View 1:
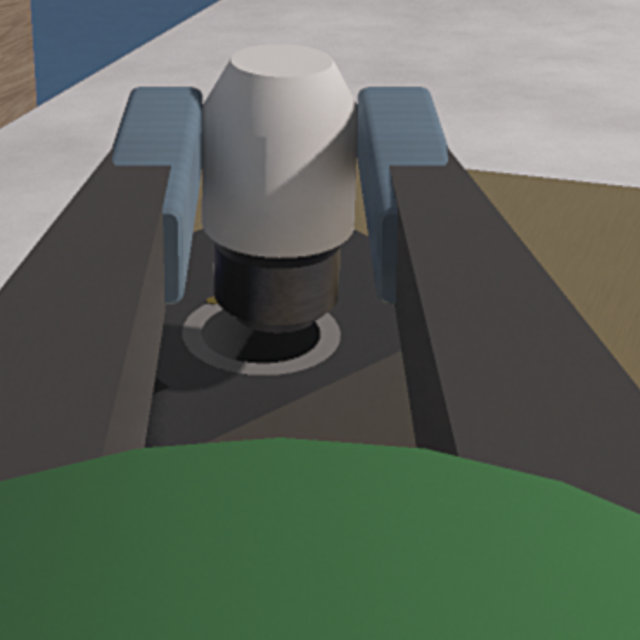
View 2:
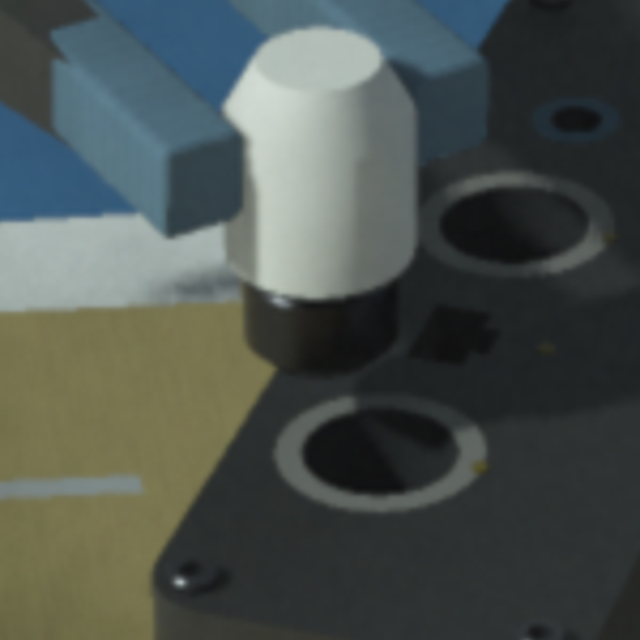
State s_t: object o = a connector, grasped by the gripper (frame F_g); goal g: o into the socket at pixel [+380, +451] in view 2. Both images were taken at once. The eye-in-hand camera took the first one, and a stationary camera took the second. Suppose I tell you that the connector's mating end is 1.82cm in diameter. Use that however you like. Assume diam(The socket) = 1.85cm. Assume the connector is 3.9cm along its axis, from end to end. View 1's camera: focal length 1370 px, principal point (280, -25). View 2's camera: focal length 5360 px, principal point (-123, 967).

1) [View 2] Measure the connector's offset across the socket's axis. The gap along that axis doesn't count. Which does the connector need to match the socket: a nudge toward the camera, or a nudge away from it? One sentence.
It needs a nudge toward the camera.

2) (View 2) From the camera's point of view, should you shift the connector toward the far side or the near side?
The near side

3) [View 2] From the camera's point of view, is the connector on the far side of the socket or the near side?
The far side

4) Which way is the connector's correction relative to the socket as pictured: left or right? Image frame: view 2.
Right

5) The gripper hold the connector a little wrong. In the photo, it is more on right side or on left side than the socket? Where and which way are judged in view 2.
Left side

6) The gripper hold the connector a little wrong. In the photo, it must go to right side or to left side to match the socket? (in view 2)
Right side
